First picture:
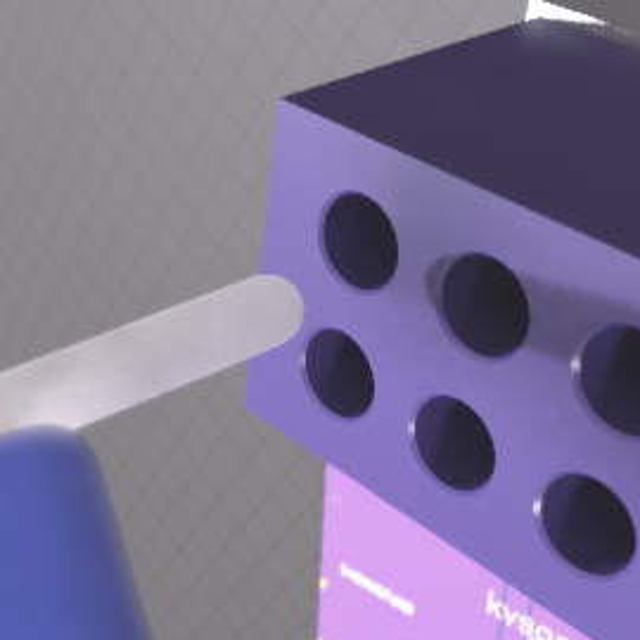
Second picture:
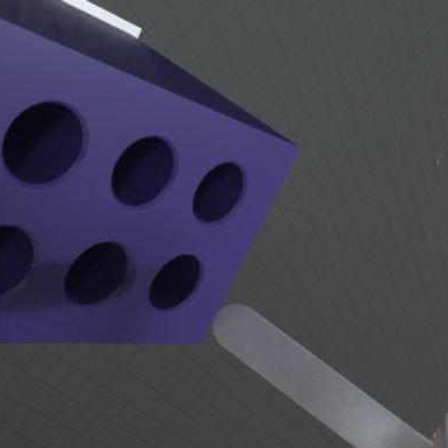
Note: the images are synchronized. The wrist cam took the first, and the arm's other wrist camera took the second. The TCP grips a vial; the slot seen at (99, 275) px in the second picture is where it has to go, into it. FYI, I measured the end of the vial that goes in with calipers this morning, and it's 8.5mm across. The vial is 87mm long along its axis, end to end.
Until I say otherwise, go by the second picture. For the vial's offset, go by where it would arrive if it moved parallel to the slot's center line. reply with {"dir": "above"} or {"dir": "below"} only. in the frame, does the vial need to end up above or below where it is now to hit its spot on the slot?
{"dir": "below"}
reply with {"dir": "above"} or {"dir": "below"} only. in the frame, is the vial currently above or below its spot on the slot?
{"dir": "above"}
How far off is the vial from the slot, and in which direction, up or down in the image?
7.4 mm up
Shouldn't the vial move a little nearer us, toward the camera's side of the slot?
Yes
